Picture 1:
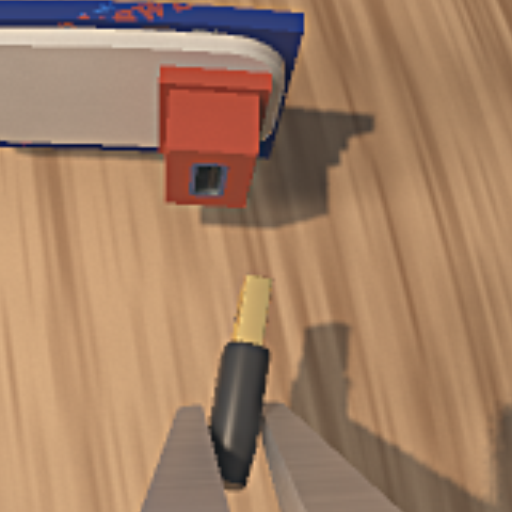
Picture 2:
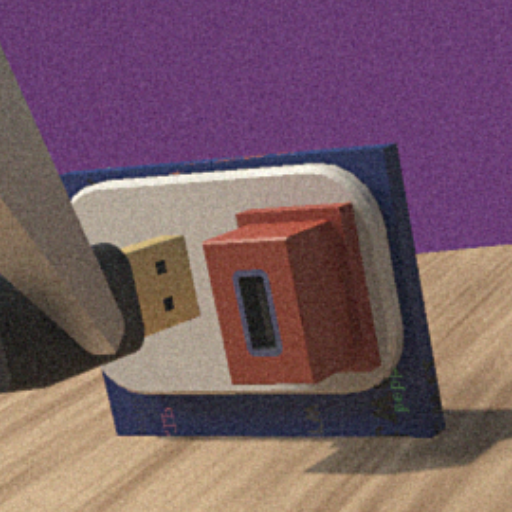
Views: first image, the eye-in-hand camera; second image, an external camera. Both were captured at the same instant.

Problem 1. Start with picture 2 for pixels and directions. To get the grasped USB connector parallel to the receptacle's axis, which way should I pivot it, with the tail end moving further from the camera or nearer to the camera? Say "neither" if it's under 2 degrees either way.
nearer
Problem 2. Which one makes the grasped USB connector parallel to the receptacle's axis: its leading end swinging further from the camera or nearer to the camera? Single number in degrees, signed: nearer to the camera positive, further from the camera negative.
-7
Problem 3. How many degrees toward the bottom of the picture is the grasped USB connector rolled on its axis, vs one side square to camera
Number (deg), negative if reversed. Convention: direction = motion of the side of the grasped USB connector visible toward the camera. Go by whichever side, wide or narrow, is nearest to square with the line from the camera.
14
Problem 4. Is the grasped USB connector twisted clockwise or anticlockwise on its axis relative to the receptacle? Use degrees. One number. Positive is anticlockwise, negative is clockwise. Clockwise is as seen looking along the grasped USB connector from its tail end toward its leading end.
-1
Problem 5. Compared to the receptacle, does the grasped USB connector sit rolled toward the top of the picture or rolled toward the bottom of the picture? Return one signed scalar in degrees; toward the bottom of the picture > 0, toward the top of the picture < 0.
1
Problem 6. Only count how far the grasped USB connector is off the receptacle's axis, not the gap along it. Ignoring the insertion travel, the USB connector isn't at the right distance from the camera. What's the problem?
It's too close to the camera.
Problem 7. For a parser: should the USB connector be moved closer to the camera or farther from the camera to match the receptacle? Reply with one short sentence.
It should be moved farther from the camera.
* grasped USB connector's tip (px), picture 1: (255, 287)
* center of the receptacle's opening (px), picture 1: (208, 180)
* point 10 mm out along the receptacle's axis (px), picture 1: (205, 226)
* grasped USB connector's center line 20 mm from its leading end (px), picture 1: (237, 399)
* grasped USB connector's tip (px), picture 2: (182, 275)
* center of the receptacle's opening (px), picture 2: (257, 313)
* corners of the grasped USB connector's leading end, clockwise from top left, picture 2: (162, 234), (185, 234), (202, 316), (179, 315)
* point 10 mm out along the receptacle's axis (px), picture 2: (220, 330)
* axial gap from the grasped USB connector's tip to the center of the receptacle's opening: 26 mm
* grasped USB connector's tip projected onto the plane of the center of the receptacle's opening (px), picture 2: (285, 234)
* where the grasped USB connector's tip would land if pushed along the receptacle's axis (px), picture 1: (258, 153)
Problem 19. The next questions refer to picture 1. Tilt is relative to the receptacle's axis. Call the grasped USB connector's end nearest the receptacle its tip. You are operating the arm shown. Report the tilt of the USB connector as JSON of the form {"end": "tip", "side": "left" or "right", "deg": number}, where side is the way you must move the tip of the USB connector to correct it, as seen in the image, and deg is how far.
{"end": "tip", "side": "left", "deg": 7}
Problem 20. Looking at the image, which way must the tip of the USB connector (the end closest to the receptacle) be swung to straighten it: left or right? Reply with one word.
left
